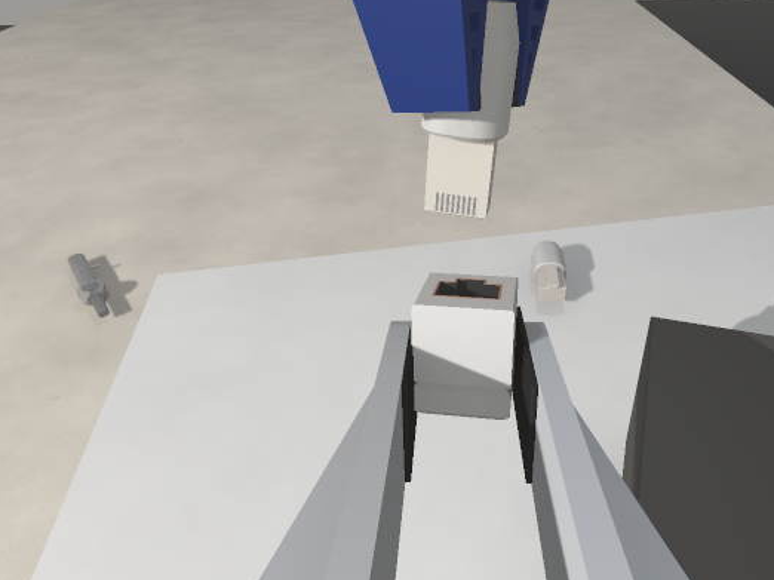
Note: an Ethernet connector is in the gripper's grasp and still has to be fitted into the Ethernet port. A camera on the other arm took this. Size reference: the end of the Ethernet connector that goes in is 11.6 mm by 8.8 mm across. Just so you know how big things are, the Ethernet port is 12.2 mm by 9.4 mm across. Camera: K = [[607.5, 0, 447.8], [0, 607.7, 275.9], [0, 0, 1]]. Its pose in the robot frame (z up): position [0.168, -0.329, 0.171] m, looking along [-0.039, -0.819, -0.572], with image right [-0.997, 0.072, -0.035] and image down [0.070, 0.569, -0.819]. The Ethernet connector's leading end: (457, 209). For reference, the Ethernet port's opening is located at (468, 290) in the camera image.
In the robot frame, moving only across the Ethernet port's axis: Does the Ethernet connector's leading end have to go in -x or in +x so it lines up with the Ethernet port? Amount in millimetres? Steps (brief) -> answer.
Move right ≈ 2.3 mm, along [-0.99, 0.10, -0.03]
Move away from the camera ≈ -1.6 mm, along [-0.09, -0.96, -0.25]
x: 2.3 × -0.99 + -1.6 × -0.09 = -2.1 mm
Answer: 2.1 mm -x
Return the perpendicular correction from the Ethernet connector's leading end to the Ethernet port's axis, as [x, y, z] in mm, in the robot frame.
[-2.1, 1.8, 0.3]
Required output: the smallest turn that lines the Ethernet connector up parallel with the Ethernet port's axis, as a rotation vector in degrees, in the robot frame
[6, 4, 1]
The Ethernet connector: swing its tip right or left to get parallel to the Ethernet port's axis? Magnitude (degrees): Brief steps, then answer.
Tip at (457, 209)
10 mm back along its center line: (462, 158)
If it were straight, that would be at (458, 156)
The difference has a component of 4.1 px right
At about 5.45 px/mm, that's 4.1 / 5.45 = 0.8 mm
Its back end leans asin(0.8 / 10) = 5° that way, so its tip points left
Answer: 5° right
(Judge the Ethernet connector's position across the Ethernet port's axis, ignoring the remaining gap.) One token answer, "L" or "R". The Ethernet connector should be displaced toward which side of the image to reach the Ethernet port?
R
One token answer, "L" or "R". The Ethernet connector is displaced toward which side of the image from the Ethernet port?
L
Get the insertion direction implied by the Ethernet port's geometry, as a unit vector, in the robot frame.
[0.06, 0.25, -0.97]
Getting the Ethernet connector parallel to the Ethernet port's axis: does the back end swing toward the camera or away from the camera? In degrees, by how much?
6° away
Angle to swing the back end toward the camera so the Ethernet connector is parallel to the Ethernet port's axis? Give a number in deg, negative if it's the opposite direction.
-6
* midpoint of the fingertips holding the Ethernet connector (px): (462, 109)
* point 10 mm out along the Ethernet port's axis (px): (469, 241)
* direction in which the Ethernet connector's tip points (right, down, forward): [-0.08, 0.89, 0.45]
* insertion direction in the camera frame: [-0.01, 0.94, 0.35]
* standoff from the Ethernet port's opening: 15.7 mm
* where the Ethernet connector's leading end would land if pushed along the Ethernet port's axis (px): (456, 286)
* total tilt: 7°
